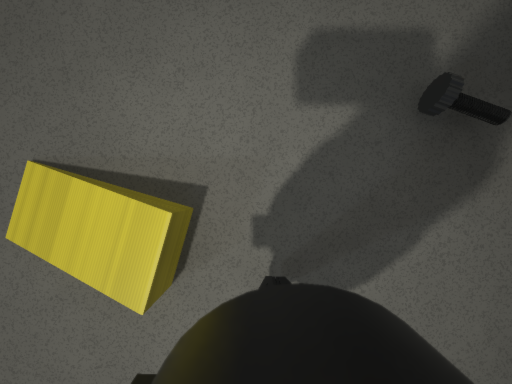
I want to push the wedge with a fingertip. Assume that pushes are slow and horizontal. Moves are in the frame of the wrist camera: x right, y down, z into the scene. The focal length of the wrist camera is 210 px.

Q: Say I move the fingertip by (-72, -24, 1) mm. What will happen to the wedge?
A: It slides along with almost no turn.

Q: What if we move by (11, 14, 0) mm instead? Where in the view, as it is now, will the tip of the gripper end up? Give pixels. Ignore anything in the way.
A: (291, 306)

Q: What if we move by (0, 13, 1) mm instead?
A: (275, 303)

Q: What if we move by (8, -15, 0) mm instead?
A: (287, 260)

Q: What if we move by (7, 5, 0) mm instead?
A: (285, 292)
